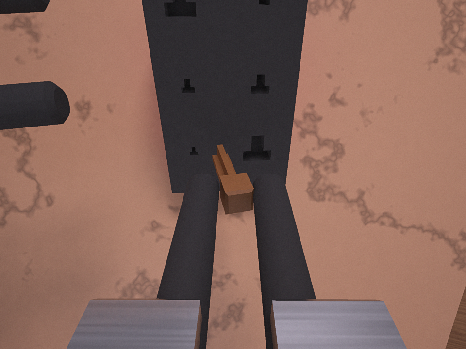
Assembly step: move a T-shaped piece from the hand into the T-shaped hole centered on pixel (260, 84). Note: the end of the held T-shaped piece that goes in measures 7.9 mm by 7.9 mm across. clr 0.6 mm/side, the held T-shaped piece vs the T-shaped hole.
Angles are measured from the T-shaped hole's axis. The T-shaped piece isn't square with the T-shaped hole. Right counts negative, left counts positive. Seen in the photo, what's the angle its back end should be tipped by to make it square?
8°
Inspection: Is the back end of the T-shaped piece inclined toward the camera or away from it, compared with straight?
The back end is inclined 3° away from the camera.
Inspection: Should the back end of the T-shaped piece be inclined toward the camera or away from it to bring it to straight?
The back end should be inclined 3° toward the camera.
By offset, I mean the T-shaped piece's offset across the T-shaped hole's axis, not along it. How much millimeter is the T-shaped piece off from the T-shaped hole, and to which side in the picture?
27 mm to the left
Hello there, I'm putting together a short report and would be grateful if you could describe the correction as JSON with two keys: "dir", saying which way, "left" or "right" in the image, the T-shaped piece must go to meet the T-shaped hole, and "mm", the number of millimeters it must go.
{"dir": "right", "mm": 27}
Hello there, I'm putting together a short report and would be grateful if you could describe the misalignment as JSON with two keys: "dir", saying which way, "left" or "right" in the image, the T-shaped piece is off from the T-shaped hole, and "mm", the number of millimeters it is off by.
{"dir": "left", "mm": 27}
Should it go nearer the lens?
Yes
